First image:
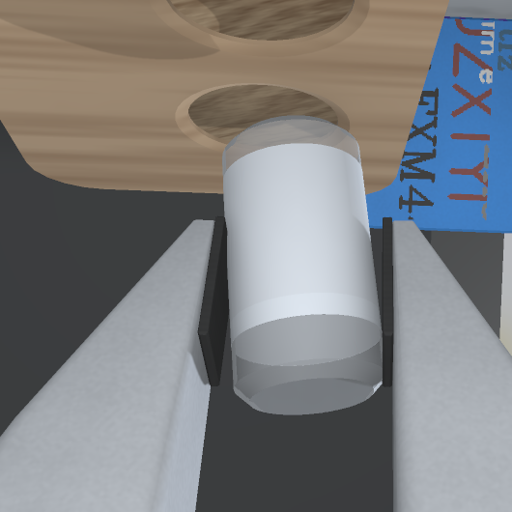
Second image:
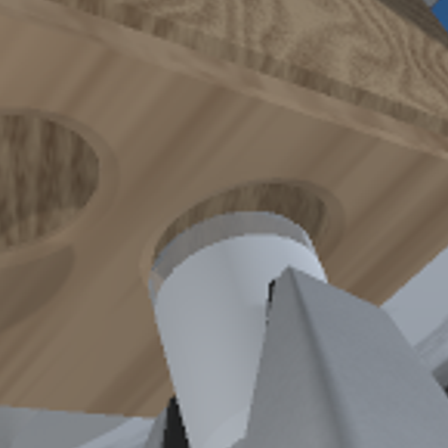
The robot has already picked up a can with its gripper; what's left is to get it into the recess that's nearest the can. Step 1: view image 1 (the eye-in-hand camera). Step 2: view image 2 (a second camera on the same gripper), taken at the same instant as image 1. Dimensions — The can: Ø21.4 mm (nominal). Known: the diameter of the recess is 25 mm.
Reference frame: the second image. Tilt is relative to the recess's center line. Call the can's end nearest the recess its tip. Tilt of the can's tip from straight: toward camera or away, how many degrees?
Away, 9°
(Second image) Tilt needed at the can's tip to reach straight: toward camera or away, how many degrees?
Toward, 9°
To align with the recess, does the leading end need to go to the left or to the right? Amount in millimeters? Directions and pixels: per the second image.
Right, 2.5 mm
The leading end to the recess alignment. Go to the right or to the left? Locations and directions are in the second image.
Right
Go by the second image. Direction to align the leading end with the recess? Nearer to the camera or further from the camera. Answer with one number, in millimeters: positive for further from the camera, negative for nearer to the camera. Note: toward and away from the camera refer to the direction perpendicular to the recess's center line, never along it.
9.4
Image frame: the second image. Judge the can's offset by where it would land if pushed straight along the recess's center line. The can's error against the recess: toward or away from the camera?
Toward
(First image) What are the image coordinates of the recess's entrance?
[263, 124]
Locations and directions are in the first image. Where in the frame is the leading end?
[290, 145]
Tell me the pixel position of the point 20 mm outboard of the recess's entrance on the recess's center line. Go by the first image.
[257, 237]
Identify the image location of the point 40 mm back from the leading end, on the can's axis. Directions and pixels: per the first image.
[311, 392]
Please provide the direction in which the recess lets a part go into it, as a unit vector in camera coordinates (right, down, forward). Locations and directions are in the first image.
[0.00, -0.94, 0.34]
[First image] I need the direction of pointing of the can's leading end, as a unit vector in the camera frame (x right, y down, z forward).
[-0.11, -0.89, 0.43]
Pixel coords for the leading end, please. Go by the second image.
[229, 262]
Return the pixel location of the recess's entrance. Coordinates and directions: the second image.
[244, 247]
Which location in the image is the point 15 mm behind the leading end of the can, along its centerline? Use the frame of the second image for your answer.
[258, 351]
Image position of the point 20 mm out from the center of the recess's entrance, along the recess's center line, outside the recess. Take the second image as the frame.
[286, 371]
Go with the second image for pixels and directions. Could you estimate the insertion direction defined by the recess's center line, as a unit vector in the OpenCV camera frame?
[-0.32, -0.83, 0.47]
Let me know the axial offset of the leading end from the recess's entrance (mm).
7.5 mm
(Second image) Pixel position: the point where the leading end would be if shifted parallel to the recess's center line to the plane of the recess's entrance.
[213, 215]
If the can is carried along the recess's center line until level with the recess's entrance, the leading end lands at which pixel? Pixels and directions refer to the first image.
[292, 102]
